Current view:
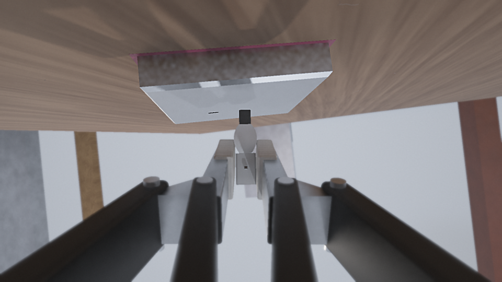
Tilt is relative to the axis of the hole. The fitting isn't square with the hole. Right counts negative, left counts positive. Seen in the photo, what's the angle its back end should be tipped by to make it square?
-6°

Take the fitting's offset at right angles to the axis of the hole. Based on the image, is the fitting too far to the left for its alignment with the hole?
No

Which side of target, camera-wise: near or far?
Near.

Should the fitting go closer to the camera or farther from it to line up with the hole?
Farther
